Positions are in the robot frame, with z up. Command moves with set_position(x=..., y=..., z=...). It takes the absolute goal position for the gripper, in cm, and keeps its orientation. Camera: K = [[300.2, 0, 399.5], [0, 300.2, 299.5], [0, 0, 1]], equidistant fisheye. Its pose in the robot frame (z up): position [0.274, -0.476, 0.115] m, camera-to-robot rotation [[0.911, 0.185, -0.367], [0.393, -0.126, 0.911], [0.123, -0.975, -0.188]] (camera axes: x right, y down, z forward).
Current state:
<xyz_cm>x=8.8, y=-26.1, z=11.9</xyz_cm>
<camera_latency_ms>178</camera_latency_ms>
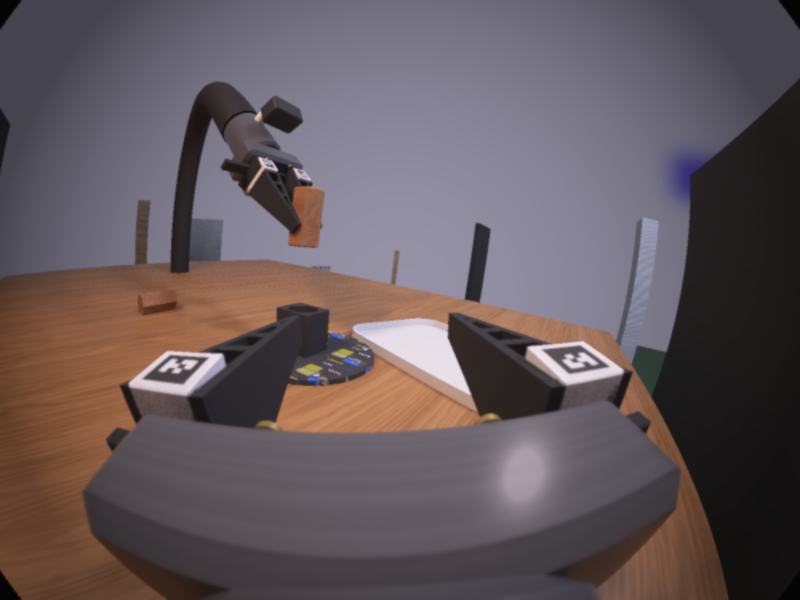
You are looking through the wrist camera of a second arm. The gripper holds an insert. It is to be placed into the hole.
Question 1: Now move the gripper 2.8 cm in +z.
set_position(x=8.8, y=-26.1, z=14.7)
